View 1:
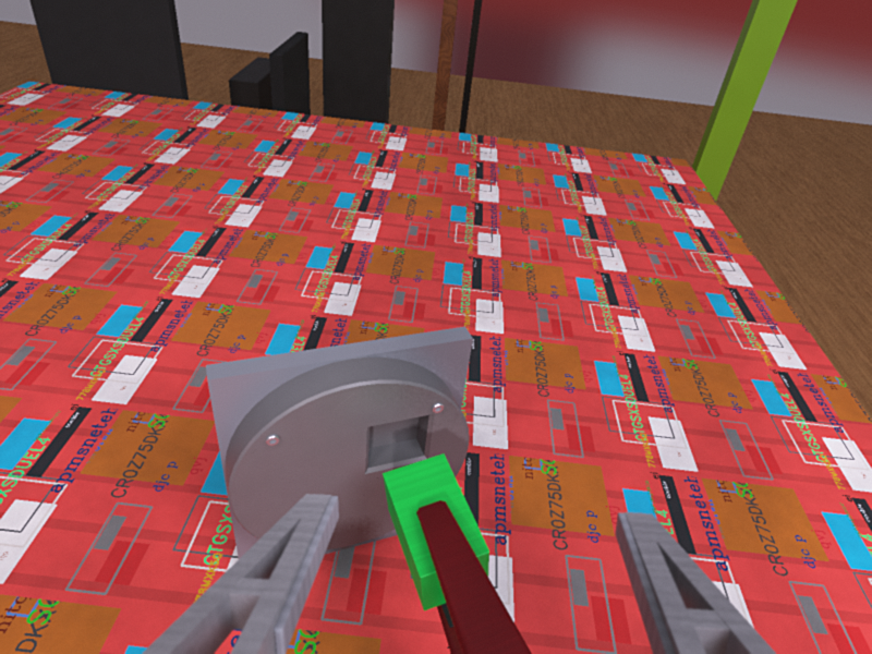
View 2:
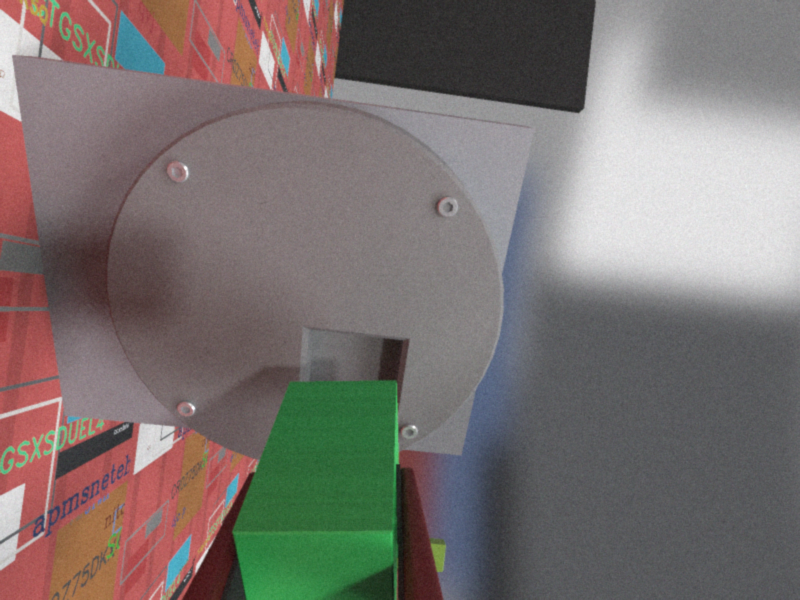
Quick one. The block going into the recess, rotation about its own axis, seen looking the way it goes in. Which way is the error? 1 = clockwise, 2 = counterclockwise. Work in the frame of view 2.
2
